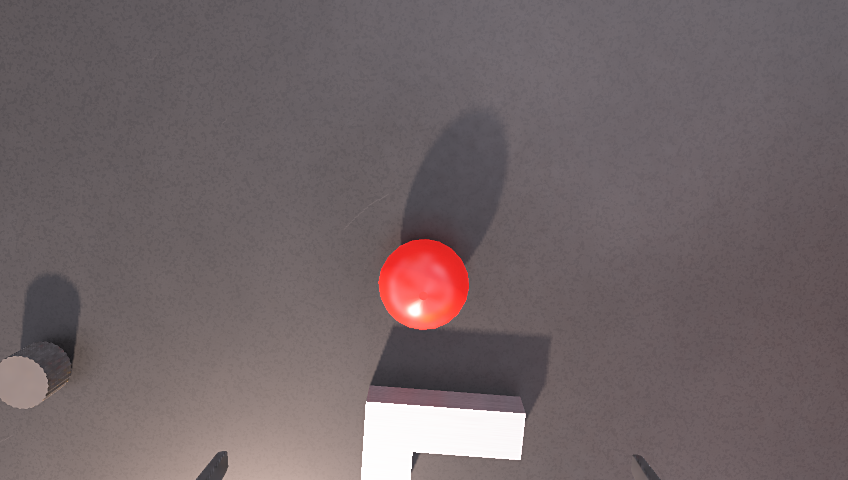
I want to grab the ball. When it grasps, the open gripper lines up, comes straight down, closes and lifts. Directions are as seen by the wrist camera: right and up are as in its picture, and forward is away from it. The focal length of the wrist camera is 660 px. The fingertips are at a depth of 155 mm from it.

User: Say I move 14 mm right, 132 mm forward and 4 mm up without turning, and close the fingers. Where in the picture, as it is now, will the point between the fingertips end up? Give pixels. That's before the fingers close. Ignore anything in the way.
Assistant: [459, 349]

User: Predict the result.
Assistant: The fingers miss it, and close on air.
